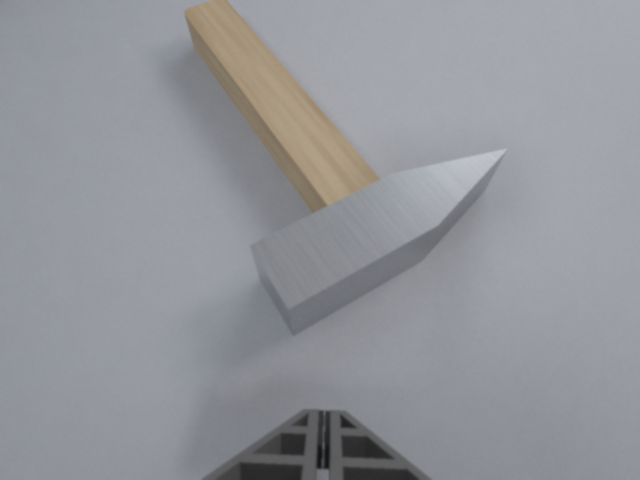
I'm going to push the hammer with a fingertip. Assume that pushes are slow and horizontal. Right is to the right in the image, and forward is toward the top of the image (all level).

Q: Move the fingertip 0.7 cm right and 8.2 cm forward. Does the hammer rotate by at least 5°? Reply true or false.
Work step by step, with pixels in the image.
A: The push goes from [324, 421] to [340, 198].
In the image, it goes mostly up.
The center of mass is at [360, 224].
The push's line passes left of the center of mass.
Pushing up, left of the center of mass, turns it clockwise.
Answer: true

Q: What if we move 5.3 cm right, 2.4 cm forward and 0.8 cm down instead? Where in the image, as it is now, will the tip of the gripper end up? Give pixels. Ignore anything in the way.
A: [476, 349]
